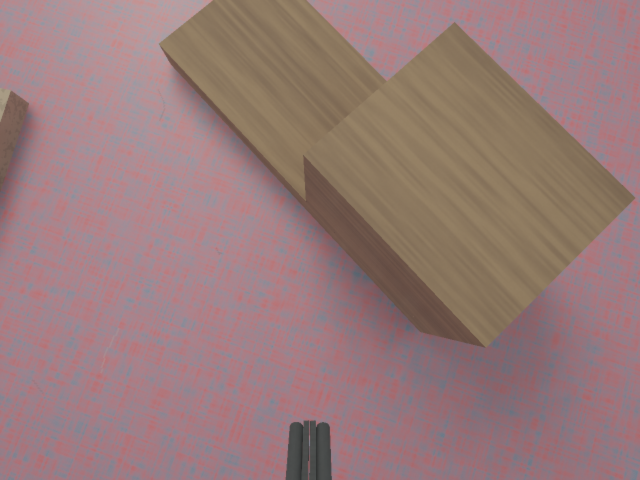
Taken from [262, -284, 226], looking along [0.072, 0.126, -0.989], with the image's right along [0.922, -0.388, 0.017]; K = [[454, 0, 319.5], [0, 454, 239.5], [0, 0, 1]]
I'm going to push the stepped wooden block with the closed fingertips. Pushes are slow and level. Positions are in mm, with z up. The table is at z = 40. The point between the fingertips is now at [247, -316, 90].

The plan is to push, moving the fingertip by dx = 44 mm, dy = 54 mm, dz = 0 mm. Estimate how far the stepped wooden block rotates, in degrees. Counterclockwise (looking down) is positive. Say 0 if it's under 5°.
0

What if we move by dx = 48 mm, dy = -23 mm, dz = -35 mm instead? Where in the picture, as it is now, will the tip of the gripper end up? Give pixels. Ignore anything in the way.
[457, 413]

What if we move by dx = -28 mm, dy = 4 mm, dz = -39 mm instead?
[235, 425]

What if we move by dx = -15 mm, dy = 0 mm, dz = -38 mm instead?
[272, 421]

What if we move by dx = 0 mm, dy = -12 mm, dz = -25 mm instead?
[323, 445]
